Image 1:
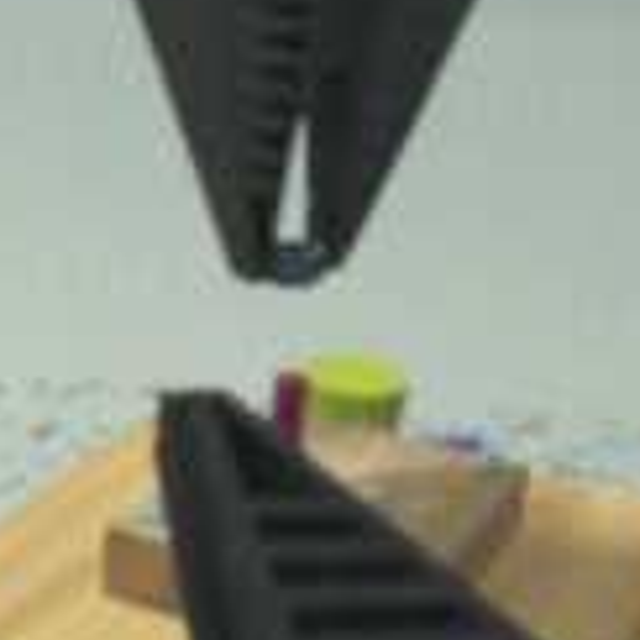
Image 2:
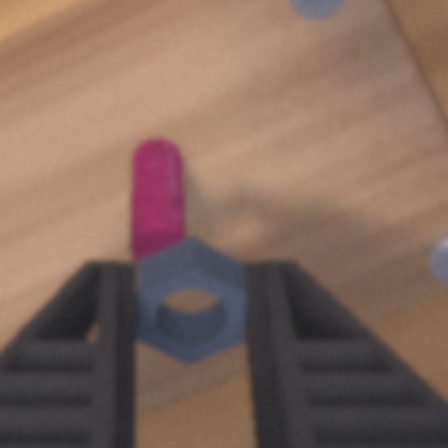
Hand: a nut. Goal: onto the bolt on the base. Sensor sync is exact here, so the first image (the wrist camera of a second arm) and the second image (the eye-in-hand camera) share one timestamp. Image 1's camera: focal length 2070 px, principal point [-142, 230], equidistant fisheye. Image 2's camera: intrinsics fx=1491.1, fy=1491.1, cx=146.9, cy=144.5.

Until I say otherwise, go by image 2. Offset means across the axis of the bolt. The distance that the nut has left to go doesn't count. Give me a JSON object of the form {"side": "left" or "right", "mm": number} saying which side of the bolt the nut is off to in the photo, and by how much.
{"side": "right", "mm": 3.0}
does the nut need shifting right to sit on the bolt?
no
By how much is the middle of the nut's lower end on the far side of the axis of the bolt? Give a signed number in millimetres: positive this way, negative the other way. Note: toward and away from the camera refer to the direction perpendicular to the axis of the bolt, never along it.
-5.8
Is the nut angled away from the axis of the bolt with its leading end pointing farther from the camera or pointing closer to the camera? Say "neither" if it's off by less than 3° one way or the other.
neither
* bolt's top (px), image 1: [291, 376]
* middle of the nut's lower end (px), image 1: [289, 278]
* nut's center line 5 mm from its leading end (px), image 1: [292, 248]
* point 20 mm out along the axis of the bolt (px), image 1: [302, 256]
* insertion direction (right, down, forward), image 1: [-0.02, 0.96, 0.29]
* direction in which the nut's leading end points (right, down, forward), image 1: [-0.02, 0.96, 0.29]
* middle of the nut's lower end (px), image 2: [189, 283]
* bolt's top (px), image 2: [157, 248]
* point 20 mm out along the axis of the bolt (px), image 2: [159, 373]
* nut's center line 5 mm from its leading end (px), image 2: [191, 316]
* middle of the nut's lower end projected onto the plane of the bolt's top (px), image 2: [186, 200]
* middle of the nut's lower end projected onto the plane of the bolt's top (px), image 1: [282, 362]
